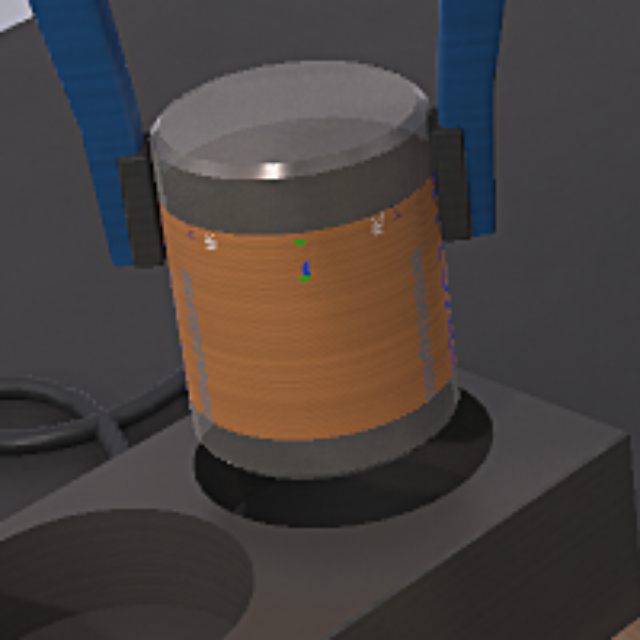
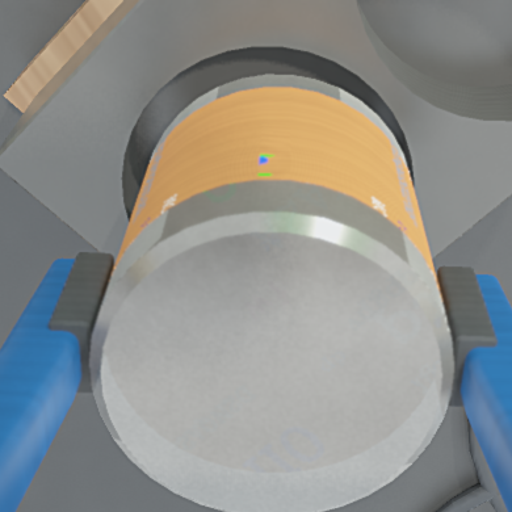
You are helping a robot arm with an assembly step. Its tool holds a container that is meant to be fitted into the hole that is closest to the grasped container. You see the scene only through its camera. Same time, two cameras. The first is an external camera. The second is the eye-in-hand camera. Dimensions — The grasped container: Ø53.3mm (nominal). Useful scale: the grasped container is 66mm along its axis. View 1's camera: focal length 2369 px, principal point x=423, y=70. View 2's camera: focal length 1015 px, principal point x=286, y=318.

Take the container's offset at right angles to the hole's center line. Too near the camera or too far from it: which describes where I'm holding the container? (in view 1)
Too near the camera.

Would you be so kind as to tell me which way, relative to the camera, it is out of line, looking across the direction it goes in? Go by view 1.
Toward the camera

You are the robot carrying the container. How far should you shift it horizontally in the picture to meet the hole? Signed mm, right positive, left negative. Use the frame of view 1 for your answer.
+2.4 mm

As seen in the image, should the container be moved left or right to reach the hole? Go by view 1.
Right

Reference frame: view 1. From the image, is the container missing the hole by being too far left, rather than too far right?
Yes
